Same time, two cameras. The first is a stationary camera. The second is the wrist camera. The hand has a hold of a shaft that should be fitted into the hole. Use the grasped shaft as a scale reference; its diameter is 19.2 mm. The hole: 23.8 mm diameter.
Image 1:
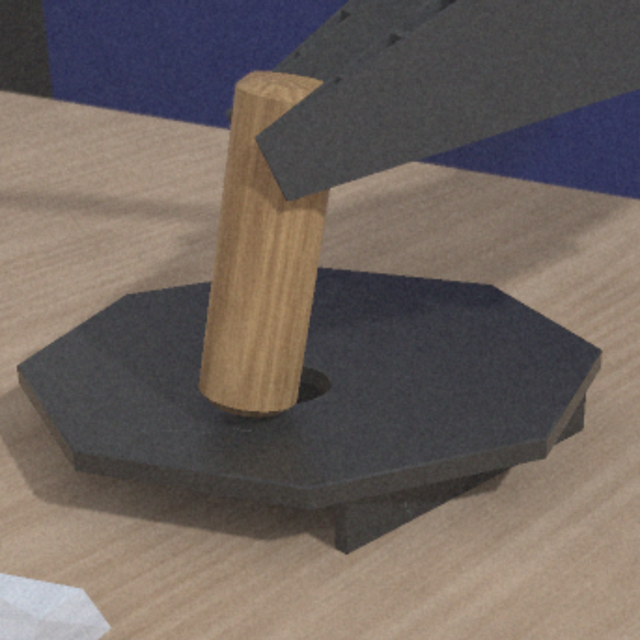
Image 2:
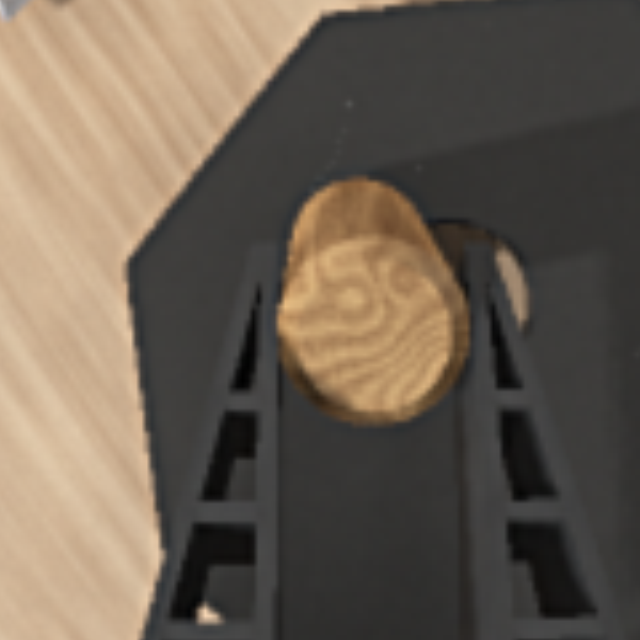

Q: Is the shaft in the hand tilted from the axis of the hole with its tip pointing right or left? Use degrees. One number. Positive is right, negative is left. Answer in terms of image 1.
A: -10

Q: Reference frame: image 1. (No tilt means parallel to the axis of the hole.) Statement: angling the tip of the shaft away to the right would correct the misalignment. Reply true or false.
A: true

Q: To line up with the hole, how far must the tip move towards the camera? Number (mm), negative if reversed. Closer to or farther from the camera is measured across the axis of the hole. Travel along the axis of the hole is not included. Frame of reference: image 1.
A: -15.8

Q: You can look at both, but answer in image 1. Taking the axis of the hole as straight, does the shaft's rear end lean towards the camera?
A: no

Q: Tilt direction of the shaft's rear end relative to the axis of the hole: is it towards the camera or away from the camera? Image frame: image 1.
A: away

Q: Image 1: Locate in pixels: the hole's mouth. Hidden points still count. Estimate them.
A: x=272, y=382

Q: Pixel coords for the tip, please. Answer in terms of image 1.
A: x=246, y=401

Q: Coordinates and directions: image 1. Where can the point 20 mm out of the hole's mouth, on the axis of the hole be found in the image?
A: x=268, y=288

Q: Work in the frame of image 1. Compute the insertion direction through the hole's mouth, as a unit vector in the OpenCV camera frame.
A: [0.03, 0.87, 0.49]

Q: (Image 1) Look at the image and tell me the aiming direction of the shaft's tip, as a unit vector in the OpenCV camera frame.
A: [-0.15, 0.88, 0.45]

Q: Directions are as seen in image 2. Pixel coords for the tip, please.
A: x=358, y=243

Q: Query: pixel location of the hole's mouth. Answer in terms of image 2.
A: x=452, y=302

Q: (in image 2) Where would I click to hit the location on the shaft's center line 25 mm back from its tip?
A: x=363, y=273

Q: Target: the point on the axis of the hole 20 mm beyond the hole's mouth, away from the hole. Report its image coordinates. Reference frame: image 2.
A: x=470, y=305

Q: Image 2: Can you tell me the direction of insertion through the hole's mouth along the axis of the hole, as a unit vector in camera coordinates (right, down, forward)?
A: [0.01, -0.04, 1.00]

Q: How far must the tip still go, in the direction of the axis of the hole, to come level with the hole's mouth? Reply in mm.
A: 2.6 mm

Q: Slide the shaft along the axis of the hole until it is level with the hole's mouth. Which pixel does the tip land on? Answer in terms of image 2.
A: x=357, y=243

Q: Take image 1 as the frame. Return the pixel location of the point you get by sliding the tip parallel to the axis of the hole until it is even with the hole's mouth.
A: x=247, y=414

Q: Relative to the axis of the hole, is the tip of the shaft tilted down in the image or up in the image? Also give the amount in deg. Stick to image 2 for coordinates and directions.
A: 10 degrees up

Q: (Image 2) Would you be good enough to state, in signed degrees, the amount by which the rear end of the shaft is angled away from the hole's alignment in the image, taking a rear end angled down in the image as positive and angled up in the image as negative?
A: +10°
